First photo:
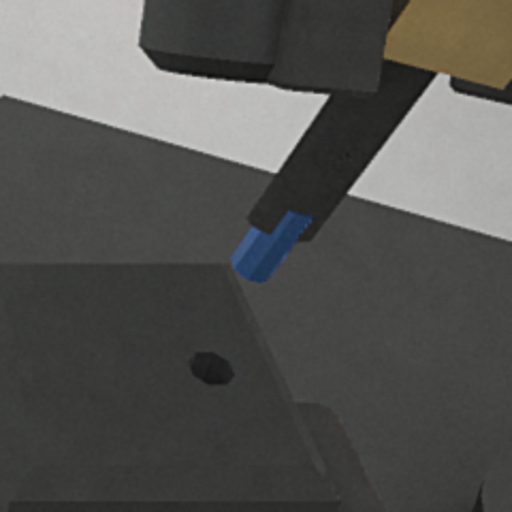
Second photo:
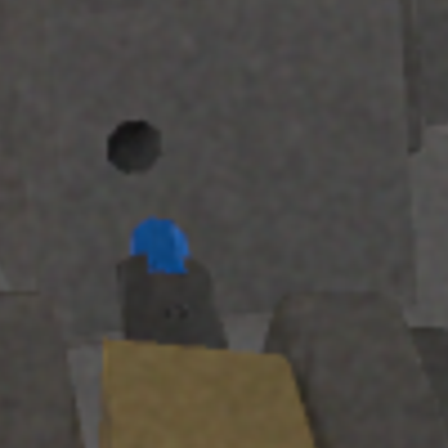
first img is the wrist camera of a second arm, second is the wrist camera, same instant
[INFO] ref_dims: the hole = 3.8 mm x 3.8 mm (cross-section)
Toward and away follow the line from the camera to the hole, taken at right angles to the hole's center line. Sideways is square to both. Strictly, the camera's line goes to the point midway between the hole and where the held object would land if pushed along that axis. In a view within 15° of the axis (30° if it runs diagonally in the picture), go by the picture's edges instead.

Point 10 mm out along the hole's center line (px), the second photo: (178, 205)
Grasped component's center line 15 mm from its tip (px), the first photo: (343, 138)
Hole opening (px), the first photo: (211, 368)
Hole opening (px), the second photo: (134, 146)
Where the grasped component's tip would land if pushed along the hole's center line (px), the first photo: (221, 350)
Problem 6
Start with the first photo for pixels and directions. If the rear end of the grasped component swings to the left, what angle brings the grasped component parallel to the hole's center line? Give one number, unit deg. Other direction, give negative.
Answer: 12
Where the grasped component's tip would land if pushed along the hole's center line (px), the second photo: (113, 177)
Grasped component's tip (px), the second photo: (157, 242)
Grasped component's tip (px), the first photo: (250, 268)
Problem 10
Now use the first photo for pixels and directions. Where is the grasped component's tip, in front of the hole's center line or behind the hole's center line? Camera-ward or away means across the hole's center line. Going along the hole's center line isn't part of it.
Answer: Behind
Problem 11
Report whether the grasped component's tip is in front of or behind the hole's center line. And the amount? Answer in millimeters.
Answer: Behind, 2.6 mm
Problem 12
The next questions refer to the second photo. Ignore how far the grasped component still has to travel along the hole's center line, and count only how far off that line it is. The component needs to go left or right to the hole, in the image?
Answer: Right
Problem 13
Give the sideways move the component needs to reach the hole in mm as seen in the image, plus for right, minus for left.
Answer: +1.4 mm
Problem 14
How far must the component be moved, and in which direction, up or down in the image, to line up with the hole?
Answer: 2.2 mm up
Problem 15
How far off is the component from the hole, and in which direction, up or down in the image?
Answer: 2.2 mm down
